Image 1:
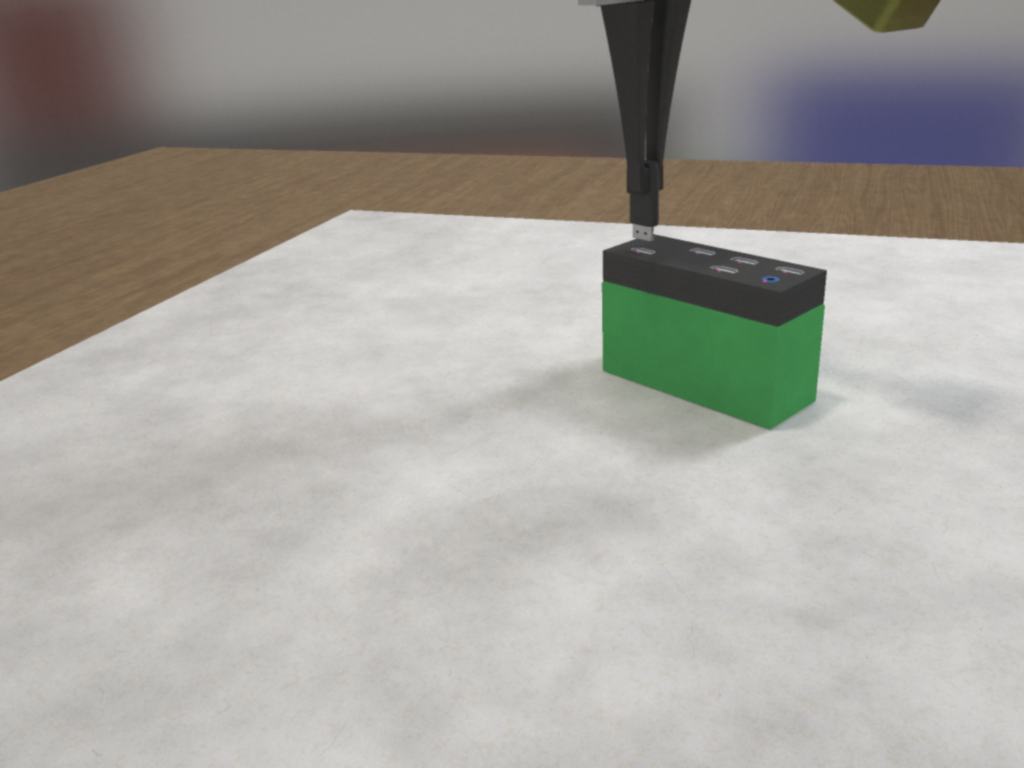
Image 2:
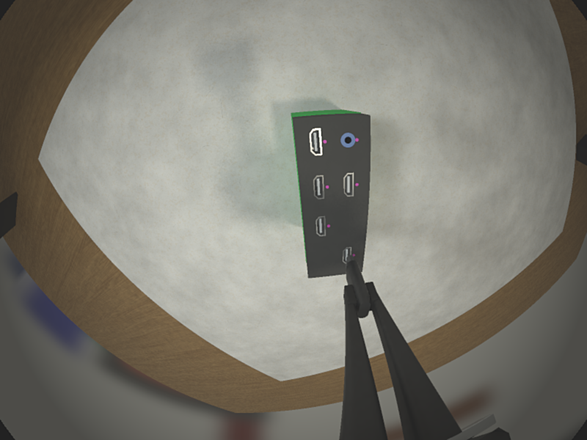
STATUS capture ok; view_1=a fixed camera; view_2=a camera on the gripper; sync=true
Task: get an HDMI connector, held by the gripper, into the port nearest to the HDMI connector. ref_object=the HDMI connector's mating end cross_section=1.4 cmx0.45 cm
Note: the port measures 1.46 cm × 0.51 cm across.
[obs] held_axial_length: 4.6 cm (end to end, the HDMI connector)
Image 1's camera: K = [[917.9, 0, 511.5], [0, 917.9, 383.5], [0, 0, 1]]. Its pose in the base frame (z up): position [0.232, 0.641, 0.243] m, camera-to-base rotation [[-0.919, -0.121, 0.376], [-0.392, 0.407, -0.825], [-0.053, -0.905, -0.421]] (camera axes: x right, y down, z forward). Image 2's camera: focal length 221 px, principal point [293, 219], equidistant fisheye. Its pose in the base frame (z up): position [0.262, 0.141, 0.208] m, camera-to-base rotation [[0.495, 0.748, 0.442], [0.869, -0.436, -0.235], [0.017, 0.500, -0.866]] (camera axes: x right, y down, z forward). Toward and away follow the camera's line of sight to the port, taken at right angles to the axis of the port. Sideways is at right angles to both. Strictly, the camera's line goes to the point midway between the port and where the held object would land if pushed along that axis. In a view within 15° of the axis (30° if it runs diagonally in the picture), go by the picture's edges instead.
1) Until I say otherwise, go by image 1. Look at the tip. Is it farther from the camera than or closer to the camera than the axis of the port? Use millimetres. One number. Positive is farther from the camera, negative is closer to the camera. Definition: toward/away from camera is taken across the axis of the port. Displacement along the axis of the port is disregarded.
0
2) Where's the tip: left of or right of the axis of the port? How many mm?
0 mm
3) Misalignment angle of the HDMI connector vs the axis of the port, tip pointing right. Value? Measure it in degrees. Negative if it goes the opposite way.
0
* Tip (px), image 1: [643, 238]
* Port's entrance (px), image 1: [643, 250]
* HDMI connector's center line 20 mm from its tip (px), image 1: [644, 205]
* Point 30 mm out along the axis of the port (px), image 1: [644, 200]
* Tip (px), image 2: [348, 261]
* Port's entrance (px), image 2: [346, 255]
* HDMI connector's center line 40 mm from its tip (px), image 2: [362, 303]
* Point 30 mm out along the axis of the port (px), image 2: [355, 283]
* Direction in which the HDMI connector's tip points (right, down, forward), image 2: [-0.02, -0.50, 0.87]
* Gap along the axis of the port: 7 mm
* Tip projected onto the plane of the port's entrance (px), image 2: [346, 255]
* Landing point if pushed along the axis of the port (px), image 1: [643, 250]
